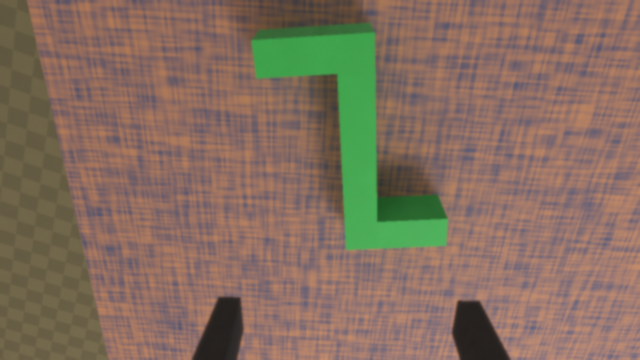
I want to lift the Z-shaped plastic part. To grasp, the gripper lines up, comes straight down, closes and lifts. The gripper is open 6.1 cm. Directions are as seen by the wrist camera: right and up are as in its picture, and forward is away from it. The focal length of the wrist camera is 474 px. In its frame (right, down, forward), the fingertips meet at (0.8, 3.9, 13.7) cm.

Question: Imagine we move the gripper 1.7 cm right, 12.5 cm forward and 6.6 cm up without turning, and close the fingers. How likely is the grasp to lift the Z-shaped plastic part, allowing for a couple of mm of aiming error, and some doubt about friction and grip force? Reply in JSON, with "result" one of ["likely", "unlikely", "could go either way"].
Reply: {"result": "likely"}
